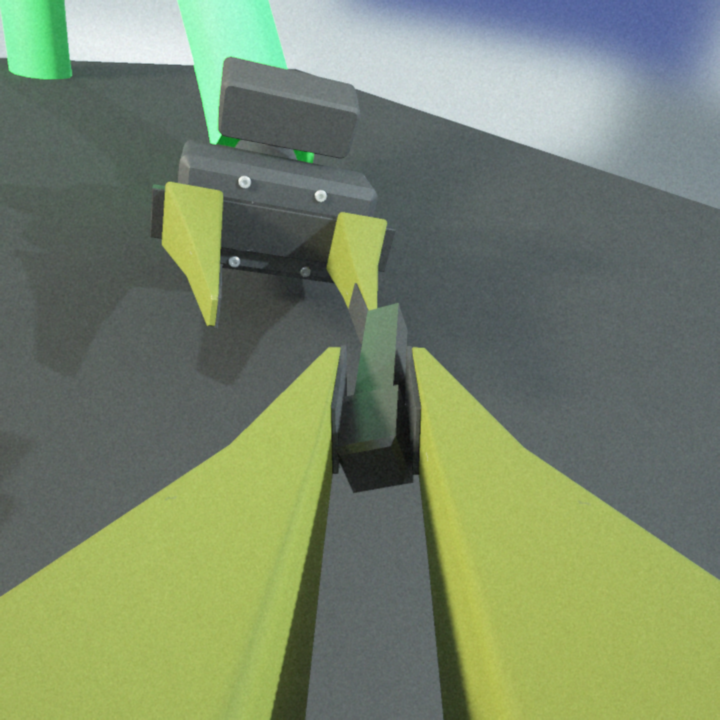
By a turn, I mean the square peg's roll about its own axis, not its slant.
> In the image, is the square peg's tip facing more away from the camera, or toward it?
away

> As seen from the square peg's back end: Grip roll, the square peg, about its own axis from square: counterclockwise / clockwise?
counterclockwise

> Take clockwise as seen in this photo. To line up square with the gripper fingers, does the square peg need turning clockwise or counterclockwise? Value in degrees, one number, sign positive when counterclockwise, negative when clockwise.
-18

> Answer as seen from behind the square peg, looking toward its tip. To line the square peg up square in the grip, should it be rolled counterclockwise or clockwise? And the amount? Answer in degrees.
18 degrees clockwise
